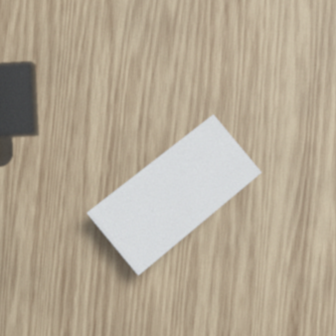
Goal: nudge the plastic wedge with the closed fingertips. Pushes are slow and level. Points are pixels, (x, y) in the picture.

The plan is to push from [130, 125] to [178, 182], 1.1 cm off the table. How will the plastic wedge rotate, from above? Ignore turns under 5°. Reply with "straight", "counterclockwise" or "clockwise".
clockwise
